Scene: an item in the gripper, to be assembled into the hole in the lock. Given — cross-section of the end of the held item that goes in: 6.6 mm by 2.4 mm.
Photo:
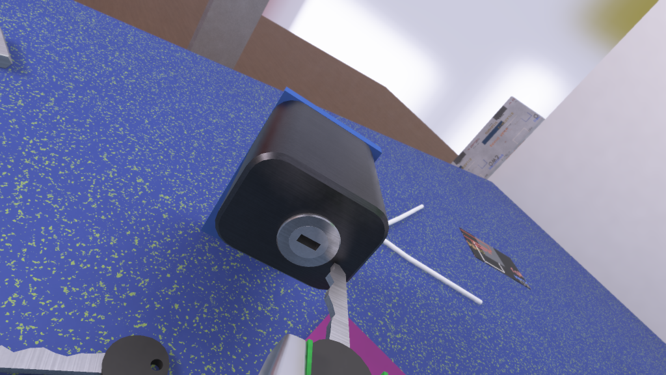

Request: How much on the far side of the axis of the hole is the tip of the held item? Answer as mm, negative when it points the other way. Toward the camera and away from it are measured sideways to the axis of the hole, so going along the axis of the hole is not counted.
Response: 9.2
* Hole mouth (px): [308, 242]
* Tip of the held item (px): [335, 266]
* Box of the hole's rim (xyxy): [296, 233, 320, 250]
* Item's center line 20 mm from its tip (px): [335, 312]
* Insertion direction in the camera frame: [0.00, -0.47, 0.88]
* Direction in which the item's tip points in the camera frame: [-0.01, -0.46, 0.89]
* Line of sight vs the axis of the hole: 36°
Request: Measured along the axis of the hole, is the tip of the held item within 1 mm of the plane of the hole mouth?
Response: Yes
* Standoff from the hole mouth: 0.2 mm
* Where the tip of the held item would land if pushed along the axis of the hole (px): [335, 266]
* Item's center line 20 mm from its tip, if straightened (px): [335, 312]
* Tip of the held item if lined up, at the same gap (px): [308, 242]
